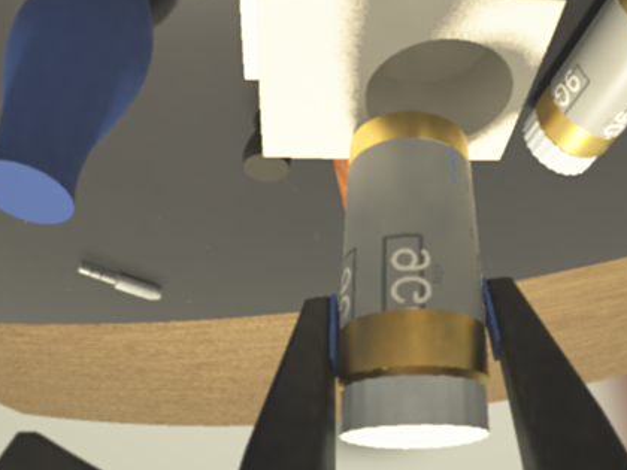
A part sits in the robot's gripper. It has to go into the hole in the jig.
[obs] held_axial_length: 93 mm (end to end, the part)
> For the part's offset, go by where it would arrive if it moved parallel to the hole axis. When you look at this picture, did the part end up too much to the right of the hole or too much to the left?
left
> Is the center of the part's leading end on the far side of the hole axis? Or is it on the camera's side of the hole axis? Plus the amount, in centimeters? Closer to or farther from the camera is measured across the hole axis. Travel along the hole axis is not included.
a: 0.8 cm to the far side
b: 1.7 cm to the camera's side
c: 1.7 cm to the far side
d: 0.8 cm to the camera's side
c
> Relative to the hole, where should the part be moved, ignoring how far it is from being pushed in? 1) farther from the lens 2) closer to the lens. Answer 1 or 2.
2
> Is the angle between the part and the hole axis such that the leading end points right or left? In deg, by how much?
Right, 5°
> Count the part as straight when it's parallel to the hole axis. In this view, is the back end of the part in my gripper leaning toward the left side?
Yes
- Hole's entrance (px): [439, 95]
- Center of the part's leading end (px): [408, 146]
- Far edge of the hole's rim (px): [445, 142]
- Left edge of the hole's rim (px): [365, 107]
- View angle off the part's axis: 51°
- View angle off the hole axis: 47°
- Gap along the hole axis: 0.4 cm
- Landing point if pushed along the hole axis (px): [407, 137]
